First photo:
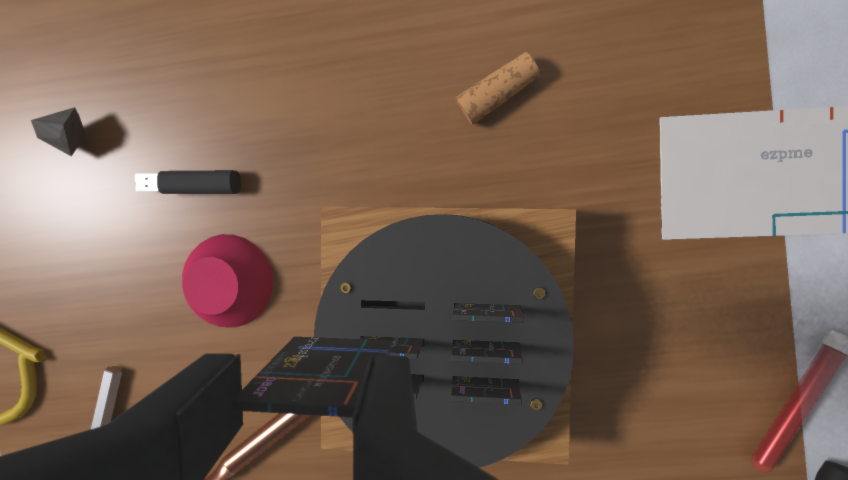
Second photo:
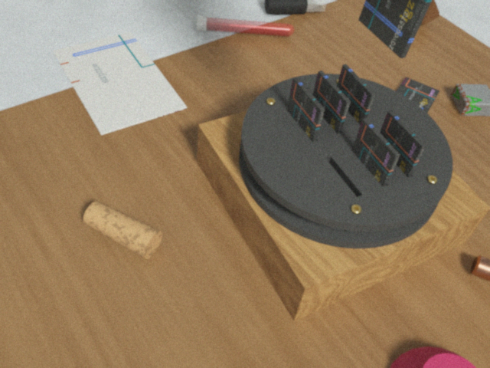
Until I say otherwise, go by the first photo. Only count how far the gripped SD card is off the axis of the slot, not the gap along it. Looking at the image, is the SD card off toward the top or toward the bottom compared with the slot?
It's off toward the top of the image.
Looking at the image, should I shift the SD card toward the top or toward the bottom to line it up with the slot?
Shift it toward the bottom of the image.
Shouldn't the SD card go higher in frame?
No
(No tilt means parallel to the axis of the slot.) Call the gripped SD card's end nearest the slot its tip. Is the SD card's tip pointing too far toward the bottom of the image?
No
